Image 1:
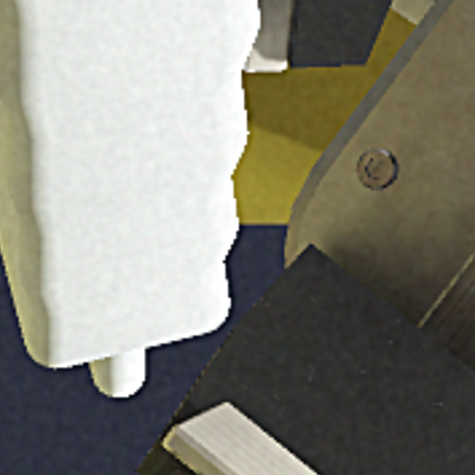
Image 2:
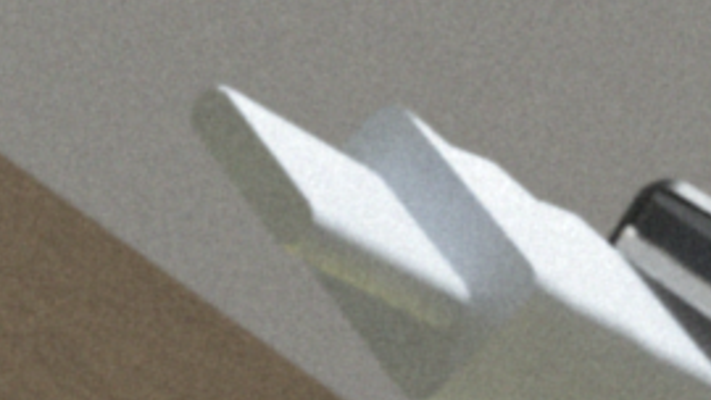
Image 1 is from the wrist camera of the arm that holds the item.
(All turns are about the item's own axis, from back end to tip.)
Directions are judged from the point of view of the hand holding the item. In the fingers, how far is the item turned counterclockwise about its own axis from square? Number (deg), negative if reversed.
12
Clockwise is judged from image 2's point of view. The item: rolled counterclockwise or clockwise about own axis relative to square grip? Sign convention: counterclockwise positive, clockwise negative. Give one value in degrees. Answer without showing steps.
-12
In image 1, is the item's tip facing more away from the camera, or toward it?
Away
